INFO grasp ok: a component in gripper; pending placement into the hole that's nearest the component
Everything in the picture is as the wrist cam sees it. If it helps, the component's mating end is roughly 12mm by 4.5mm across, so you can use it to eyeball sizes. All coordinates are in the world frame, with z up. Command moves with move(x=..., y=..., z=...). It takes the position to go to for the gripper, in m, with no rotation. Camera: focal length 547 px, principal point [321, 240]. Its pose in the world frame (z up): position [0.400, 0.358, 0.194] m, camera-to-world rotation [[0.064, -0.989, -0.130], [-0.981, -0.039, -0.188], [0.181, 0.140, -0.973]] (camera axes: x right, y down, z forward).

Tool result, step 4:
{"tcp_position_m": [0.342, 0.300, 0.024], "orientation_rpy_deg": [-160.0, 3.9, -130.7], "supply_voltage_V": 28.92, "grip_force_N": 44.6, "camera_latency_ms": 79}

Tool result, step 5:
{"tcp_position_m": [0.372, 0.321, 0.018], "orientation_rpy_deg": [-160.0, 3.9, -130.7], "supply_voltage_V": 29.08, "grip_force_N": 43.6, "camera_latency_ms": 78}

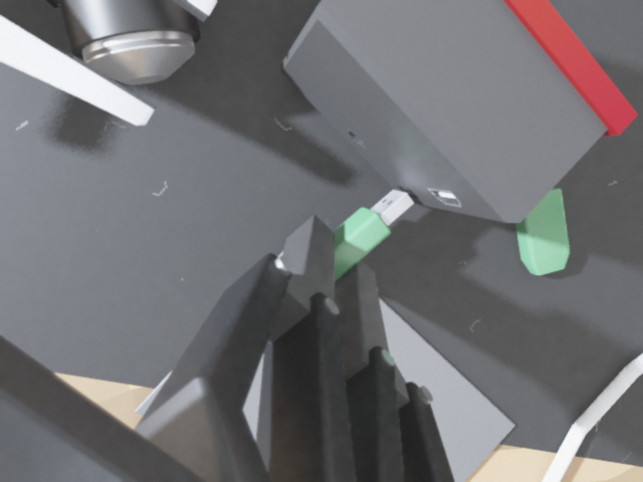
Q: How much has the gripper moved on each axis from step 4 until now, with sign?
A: [0.030, 0.021, -0.006]
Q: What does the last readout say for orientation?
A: [-160.0, 3.9, -130.7]
